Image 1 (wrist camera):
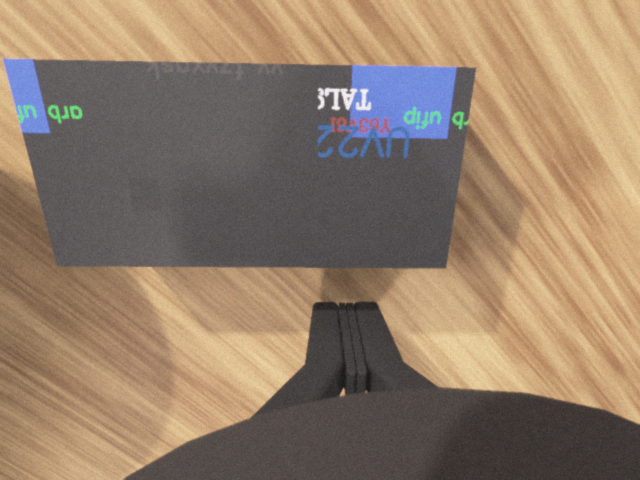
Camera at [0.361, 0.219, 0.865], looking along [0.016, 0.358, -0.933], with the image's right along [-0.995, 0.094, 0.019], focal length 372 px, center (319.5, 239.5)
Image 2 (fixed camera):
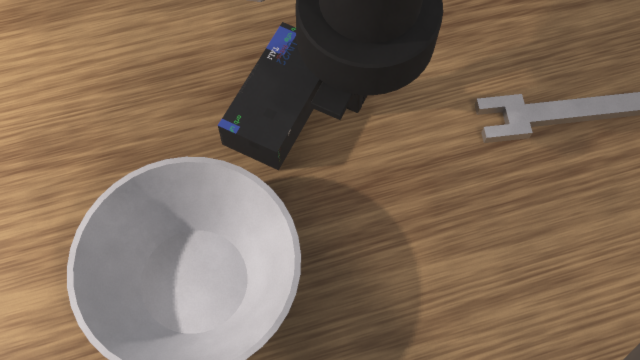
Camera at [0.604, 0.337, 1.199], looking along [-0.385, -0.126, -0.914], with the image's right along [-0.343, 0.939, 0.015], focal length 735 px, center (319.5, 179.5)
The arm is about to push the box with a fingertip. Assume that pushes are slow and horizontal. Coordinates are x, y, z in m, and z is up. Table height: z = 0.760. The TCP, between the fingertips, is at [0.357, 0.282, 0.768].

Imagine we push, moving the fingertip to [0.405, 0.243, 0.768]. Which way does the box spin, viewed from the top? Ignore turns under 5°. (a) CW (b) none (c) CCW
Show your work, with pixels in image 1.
The push goes from [345, 315] to [160, 209].
In image 1, it goes mostly left.
The center of mass is at [257, 164]. Projected to the push's height, it's at [261, 160].
The push's line passes below the center of mass.
Pushing left, below the center of mass, turns it clockwise.
Answer: a

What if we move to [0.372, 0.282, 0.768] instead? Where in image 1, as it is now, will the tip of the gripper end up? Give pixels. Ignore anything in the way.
[297, 319]
